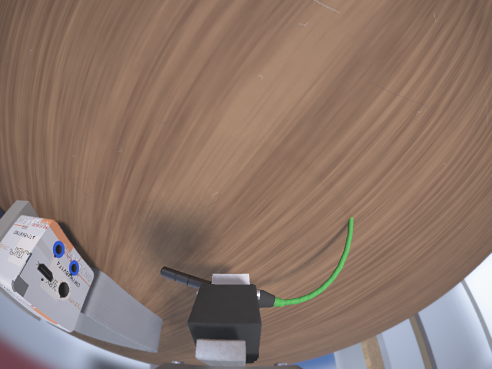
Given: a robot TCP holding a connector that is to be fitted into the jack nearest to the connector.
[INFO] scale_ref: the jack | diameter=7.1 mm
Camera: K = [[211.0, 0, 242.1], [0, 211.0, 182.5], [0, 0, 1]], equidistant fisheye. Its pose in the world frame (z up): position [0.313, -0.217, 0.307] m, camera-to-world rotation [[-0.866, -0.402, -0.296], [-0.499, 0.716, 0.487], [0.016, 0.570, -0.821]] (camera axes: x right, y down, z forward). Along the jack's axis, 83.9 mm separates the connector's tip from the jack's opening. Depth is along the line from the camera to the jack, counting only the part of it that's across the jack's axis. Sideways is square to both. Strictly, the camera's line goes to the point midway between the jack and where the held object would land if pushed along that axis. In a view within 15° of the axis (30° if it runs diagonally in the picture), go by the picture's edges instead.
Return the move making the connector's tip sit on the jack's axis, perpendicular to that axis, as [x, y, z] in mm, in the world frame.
[2.6, -4.5, -0.1]
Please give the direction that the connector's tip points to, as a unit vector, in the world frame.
[0.91, 0.35, -0.21]
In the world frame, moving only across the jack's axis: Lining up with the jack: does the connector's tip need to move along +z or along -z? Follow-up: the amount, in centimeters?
-z, 0.01 cm
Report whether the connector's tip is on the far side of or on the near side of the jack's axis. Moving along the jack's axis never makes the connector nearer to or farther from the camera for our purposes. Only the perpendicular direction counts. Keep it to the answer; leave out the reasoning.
far side
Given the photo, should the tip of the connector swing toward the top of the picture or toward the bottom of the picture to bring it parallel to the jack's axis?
down
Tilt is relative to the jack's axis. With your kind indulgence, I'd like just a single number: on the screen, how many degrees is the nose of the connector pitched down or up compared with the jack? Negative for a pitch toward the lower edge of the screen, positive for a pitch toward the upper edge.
+15°
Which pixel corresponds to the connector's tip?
[161, 270]
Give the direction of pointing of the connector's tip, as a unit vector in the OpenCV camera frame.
[-0.97, -0.23, 0.07]
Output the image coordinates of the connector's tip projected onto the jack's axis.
[159, 265]
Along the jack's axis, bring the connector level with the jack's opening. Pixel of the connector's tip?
[62, 254]
